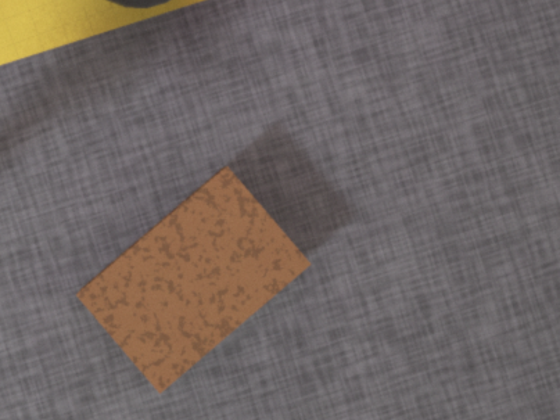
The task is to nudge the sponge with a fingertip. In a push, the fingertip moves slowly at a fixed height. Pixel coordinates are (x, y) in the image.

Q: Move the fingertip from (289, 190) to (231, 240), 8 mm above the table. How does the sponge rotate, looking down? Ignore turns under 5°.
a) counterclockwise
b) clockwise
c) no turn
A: c
